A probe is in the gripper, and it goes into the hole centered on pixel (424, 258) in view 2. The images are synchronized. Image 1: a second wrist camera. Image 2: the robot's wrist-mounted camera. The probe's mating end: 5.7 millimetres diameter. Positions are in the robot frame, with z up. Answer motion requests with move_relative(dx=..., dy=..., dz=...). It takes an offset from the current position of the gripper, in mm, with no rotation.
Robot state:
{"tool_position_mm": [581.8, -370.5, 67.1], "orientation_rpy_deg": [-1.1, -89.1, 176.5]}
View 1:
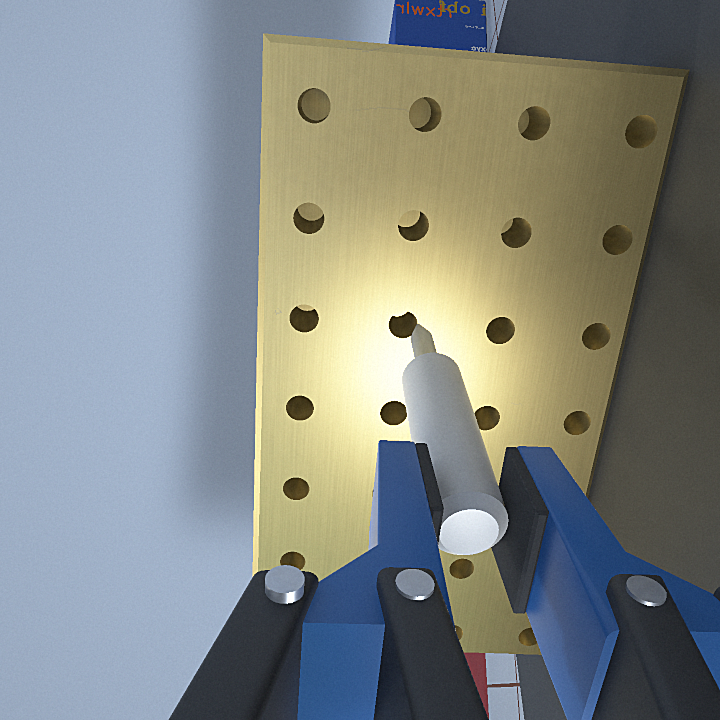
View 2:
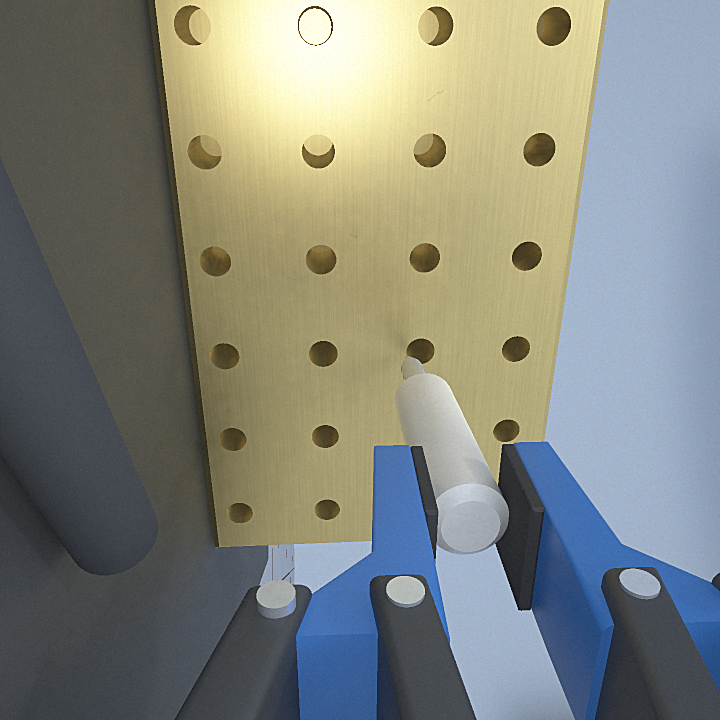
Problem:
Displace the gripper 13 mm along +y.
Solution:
move_relative(dx=0.0, dy=13.0, dz=0.0)
